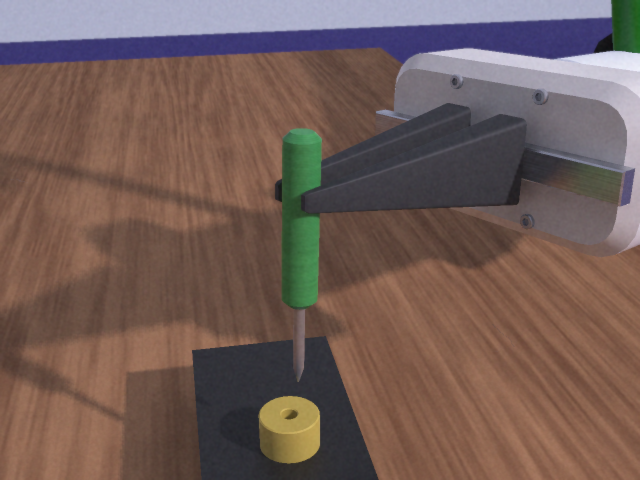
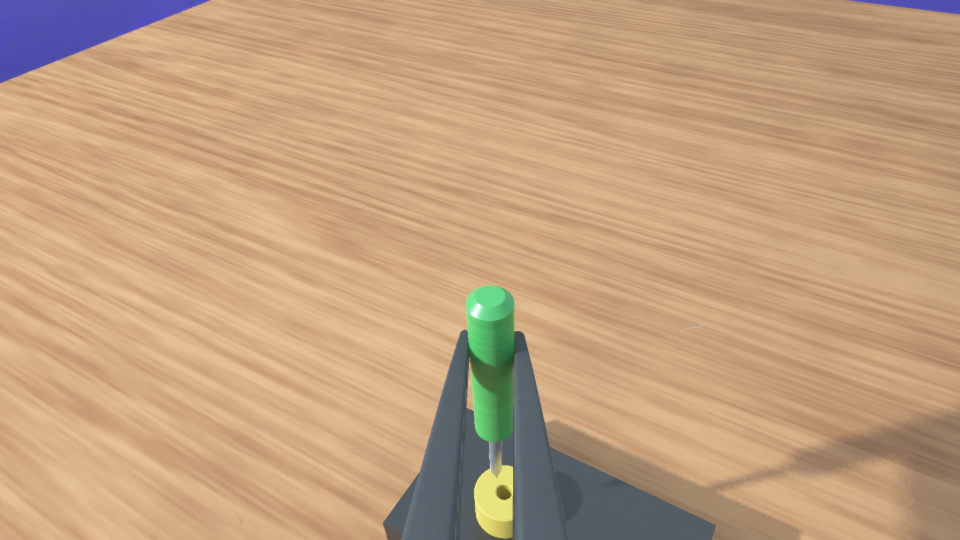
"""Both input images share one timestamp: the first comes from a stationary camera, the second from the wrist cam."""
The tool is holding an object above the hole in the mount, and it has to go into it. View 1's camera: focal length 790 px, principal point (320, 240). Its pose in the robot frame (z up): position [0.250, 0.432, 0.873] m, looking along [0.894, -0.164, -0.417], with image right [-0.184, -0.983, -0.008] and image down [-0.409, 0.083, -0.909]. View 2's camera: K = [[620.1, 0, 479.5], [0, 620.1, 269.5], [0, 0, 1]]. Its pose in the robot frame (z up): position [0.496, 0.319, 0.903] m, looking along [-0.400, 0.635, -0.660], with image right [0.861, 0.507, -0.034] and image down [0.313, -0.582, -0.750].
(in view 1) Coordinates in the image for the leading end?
(298, 381)

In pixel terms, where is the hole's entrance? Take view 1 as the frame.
(289, 413)

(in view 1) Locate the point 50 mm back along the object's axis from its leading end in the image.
(300, 228)

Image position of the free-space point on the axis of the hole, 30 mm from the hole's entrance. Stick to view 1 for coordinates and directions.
(286, 329)

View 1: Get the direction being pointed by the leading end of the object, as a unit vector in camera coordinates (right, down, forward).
[-0.02, 0.92, 0.39]

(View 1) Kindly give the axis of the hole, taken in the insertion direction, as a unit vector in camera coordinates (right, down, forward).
[0.01, 0.91, 0.42]

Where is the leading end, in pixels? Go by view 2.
(496, 477)

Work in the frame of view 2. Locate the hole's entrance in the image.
(504, 491)

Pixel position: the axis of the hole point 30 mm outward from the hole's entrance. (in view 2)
(503, 436)

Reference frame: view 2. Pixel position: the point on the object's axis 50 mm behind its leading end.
(492, 375)

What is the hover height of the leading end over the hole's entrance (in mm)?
12 mm

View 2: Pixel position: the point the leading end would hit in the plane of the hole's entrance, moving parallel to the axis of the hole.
(497, 497)

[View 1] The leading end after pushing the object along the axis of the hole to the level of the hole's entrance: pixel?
(298, 414)

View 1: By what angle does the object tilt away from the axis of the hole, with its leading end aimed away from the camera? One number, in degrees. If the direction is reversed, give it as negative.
-1

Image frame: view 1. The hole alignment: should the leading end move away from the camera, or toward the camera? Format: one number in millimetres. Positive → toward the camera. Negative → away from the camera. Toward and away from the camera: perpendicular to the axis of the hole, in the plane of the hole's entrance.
-1

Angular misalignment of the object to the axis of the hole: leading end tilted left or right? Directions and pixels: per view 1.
Left

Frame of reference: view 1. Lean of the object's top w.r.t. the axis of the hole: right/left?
Right

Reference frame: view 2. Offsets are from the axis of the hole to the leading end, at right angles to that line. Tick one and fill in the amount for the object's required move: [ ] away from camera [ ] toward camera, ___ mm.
Away from camera, 2 mm

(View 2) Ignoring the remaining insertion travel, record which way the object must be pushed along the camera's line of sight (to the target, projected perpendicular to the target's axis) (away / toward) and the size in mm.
Away, 2 mm

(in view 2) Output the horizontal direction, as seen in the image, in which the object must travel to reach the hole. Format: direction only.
right
